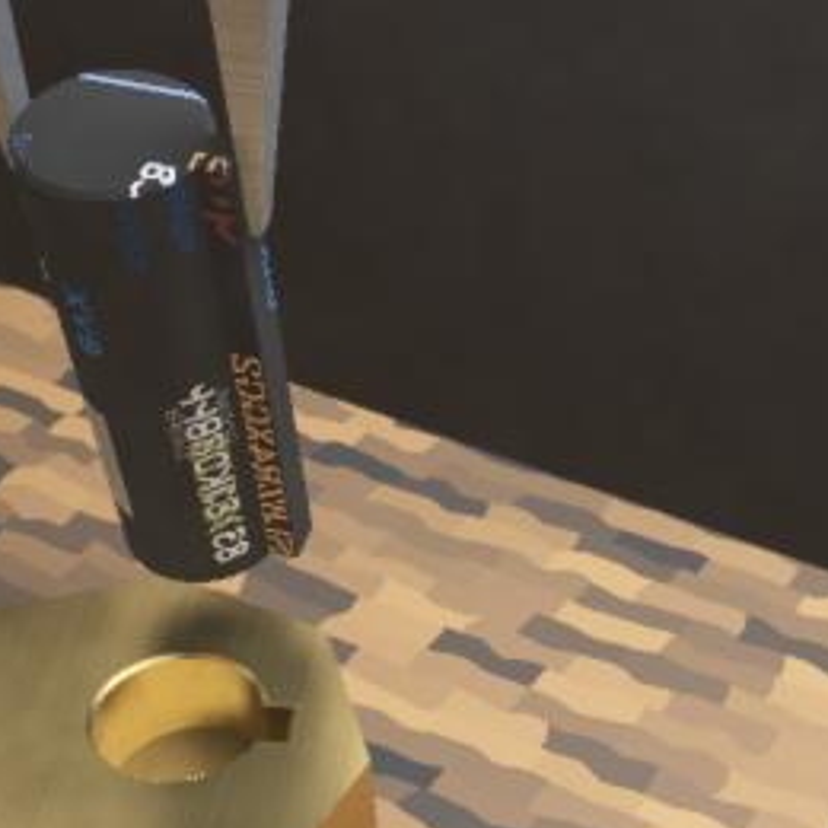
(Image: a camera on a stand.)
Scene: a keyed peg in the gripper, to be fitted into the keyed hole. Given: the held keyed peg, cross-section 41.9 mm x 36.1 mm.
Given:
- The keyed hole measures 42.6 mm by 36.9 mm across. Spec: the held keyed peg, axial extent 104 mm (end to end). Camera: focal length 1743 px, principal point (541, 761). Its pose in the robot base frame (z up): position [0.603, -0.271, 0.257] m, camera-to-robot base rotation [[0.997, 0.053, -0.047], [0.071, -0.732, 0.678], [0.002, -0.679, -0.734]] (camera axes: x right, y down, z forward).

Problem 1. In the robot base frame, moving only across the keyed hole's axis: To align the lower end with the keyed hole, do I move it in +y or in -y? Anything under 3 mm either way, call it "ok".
-y
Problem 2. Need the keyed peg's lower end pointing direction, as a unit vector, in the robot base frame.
[-0.01, 0.16, -0.99]
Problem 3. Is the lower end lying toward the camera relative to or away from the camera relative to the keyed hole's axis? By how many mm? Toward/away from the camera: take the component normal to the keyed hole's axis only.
Away, 40.7 mm
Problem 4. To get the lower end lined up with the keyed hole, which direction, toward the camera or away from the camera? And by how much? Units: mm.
Toward, 40.7 mm
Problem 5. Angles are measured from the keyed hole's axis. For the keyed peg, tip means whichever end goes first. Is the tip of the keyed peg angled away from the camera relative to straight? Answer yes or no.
yes
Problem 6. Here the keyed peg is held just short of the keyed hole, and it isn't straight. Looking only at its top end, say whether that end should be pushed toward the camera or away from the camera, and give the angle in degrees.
Away from the camera, 9°
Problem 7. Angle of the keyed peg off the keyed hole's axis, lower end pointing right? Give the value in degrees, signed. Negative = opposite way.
3
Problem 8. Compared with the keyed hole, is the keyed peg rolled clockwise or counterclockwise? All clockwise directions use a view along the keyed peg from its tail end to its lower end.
Clockwise
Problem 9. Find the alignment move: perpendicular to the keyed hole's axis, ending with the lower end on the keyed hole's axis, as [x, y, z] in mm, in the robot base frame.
[0.2, -43.0, 0.0]
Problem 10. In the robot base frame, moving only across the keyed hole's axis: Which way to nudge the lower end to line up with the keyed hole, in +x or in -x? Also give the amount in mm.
+x, 0.2 mm
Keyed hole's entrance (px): (177, 714)
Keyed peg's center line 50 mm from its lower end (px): (165, 358)
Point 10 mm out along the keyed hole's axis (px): (170, 681)
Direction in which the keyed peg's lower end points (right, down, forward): [0.00, 0.55, 0.83]
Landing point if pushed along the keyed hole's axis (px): (216, 582)
